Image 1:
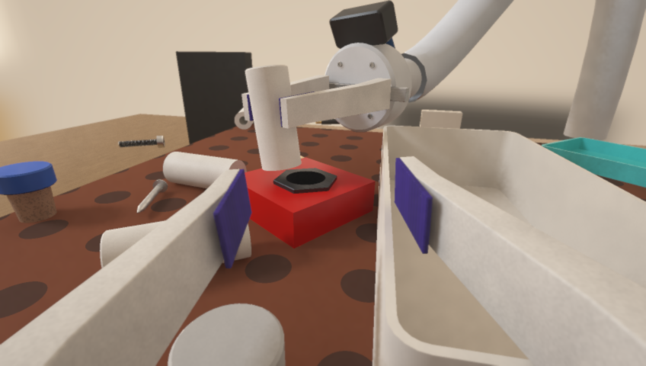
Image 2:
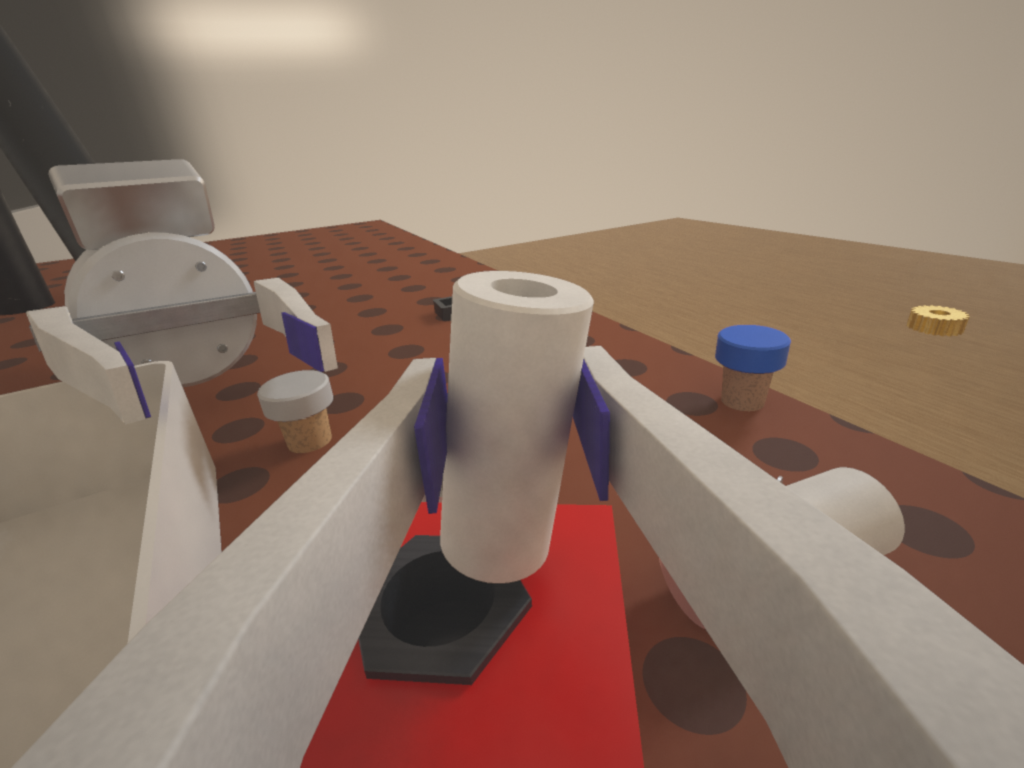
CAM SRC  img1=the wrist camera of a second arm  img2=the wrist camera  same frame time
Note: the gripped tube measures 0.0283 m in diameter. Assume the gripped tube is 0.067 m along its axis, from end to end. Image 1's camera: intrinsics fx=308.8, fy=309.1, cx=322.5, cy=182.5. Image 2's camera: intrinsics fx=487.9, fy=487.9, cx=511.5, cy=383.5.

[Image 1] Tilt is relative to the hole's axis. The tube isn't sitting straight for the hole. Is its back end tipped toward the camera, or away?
Away

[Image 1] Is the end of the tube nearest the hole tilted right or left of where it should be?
right

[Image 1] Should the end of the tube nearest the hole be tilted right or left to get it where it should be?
left

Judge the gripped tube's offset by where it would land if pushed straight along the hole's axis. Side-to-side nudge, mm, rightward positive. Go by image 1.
17 mm

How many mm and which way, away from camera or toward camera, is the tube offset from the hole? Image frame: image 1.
4 mm away from the camera.
